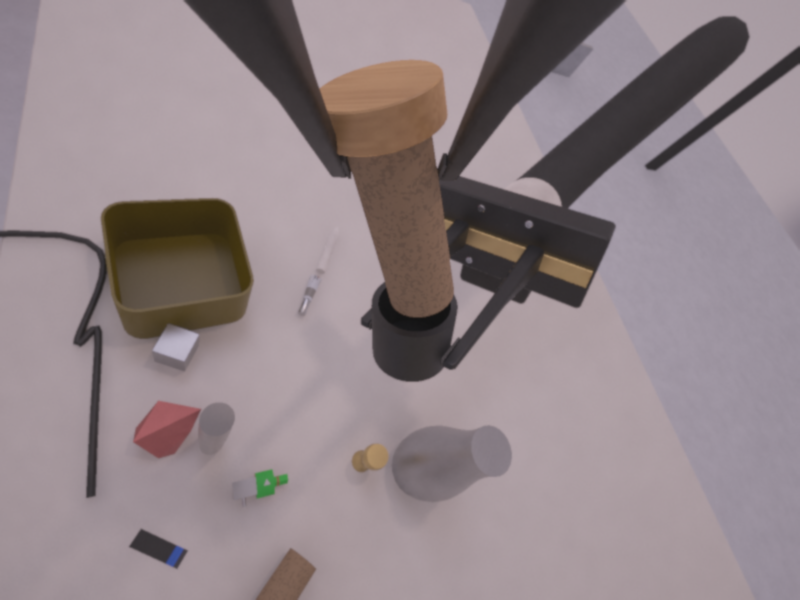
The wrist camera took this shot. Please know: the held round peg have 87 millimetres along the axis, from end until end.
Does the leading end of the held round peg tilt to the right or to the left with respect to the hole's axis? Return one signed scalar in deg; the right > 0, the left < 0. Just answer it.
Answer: 13
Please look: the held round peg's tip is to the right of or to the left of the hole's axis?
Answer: Right
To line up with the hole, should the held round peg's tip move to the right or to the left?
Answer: Left
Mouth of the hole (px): [414, 303]
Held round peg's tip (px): [421, 292]
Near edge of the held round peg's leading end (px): [419, 316]
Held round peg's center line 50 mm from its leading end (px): [400, 194]
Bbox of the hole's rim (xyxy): [378, 278, 450, 331]
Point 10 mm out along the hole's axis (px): [415, 287]
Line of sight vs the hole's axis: 43 degrees
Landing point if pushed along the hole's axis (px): [420, 303]
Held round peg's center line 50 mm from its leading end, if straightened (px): [431, 192]
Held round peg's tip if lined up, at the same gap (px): [415, 292]
